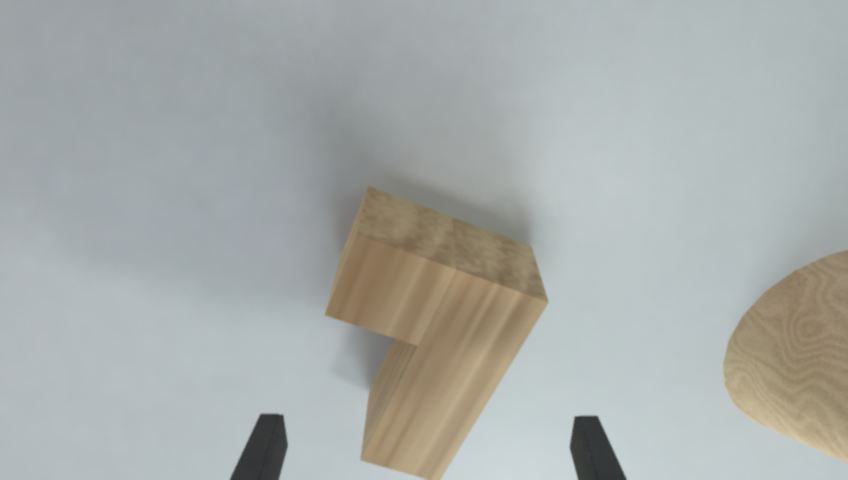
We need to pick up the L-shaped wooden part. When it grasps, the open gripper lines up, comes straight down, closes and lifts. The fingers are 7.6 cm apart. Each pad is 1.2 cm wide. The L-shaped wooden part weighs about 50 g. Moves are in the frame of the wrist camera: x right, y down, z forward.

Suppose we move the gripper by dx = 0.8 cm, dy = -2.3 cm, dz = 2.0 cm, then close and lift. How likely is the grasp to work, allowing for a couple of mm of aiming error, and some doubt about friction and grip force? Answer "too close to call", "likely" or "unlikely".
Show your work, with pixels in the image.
Open fingertips: (327, 332) and (581, 334)
Their height above the table: 1.8 cm
Way in: clear.
The fingers overlap it by 1.3 cm from their tips.
Width at the pads: 3.2 cm
Once gripped, the pads press on it about 15° from head-on.
Weight: about 50 g
Center of mass: (432, 331), 0.8 cm horizontally from the middle of where it's gripped
The pads can hold that.
Answer: likely

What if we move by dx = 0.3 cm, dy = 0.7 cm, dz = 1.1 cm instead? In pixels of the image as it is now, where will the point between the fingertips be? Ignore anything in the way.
(440, 442)

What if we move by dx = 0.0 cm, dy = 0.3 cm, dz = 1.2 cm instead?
(427, 426)

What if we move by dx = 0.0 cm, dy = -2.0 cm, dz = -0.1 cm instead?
(428, 356)

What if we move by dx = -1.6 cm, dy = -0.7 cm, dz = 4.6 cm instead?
(381, 367)
